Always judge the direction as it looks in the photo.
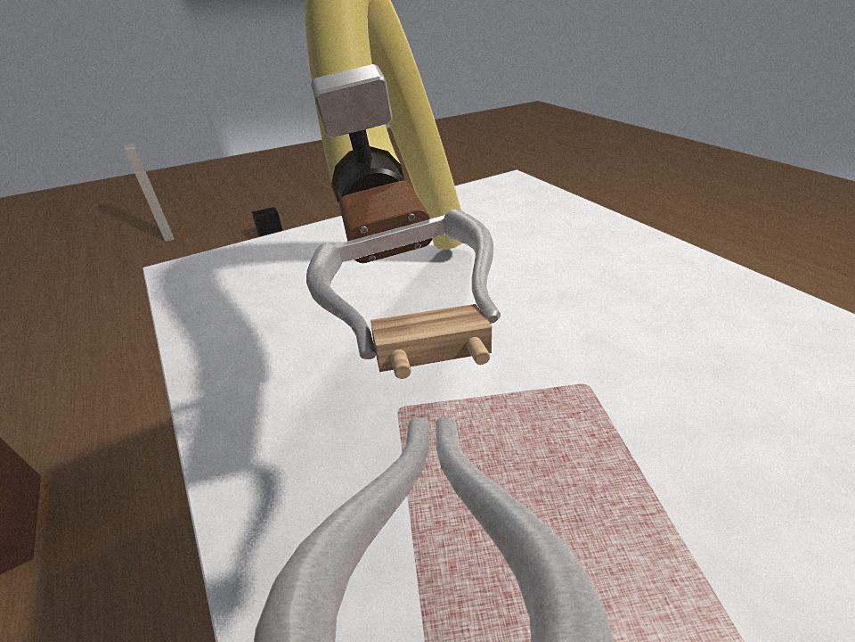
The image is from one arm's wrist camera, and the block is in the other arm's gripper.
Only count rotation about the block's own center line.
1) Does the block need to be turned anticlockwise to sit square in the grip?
yes

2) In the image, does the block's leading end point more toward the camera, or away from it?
toward
